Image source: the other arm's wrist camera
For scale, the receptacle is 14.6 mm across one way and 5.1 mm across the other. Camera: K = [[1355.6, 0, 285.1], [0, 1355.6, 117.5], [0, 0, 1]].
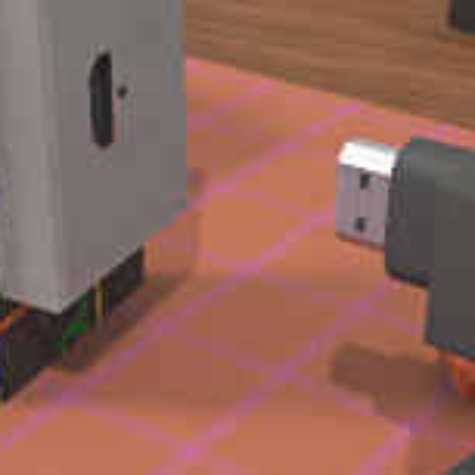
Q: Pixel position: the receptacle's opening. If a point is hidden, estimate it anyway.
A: [101, 103]

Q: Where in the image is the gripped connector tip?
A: [343, 190]

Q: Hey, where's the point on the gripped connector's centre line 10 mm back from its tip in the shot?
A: [408, 209]

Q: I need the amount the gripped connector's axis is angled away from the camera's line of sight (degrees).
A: 63°

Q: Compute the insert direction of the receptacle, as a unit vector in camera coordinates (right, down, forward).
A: [-0.90, -0.18, 0.41]

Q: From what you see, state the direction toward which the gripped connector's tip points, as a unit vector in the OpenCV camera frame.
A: [-0.84, -0.22, 0.50]

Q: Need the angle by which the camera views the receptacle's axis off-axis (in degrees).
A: 58°

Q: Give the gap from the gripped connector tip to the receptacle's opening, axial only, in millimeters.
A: 42.4 mm

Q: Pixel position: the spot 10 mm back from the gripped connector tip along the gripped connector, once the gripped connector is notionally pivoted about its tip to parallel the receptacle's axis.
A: [412, 206]

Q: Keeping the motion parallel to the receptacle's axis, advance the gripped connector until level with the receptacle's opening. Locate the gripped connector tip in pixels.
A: [80, 132]

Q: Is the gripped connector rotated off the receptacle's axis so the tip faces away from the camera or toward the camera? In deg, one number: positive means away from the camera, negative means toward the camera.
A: 6

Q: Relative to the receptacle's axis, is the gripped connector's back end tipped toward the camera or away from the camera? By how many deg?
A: Toward, 6°

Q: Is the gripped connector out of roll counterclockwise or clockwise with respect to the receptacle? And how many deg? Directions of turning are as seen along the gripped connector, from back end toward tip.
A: Clockwise, 7°

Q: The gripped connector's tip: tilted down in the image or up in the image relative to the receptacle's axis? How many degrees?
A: Up, 3°

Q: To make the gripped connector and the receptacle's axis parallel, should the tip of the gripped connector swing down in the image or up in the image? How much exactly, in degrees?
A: Down, 3°

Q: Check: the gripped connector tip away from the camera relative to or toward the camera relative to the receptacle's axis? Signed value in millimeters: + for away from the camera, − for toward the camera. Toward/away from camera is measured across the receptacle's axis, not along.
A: -4.1

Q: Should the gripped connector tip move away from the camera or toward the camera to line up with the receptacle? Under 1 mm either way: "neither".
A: Away

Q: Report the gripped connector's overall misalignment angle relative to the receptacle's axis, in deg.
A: 6°
